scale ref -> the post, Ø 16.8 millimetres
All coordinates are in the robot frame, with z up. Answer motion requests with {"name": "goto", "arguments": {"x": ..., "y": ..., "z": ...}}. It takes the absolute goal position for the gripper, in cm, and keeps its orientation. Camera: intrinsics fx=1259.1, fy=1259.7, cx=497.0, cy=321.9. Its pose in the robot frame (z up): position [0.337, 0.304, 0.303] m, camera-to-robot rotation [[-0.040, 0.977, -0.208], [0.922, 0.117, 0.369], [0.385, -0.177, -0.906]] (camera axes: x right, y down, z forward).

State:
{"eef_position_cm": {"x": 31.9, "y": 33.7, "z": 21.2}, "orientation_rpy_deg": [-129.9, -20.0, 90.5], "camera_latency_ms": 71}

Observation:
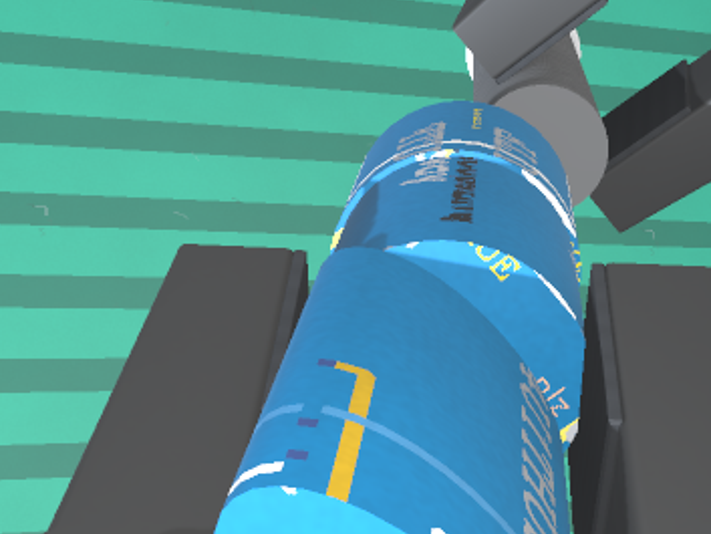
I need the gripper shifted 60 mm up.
{"name": "goto", "arguments": {"x": 31.9, "y": 33.7, "z": 27.2}}
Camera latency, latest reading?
71 ms
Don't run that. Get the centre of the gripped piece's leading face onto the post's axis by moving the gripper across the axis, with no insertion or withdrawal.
{"name": "goto", "arguments": {"x": 31.8, "y": 34.6, "z": 21.6}}
